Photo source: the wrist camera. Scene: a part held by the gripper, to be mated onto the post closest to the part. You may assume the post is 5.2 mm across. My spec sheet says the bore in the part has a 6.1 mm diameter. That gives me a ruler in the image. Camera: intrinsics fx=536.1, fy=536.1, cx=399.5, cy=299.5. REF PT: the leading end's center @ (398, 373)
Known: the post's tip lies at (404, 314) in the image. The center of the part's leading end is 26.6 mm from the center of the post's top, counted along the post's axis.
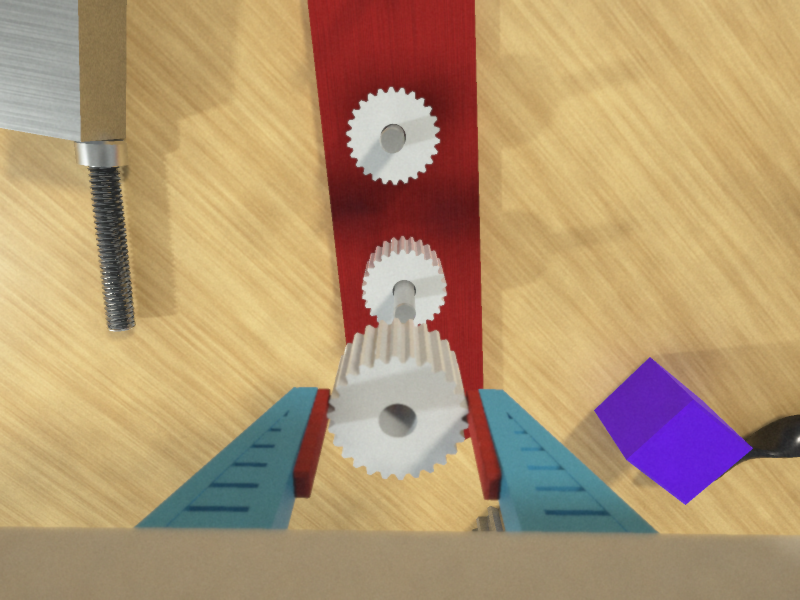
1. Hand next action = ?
Move the part 1 mm right and 2 mm to the near side. Then slide it straight on.
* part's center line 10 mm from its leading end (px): (398, 401)
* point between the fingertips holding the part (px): (398, 399)
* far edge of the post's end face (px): (404, 324)
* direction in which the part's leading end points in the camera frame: [0.00, -0.33, 0.95]
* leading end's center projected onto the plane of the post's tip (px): (399, 321)
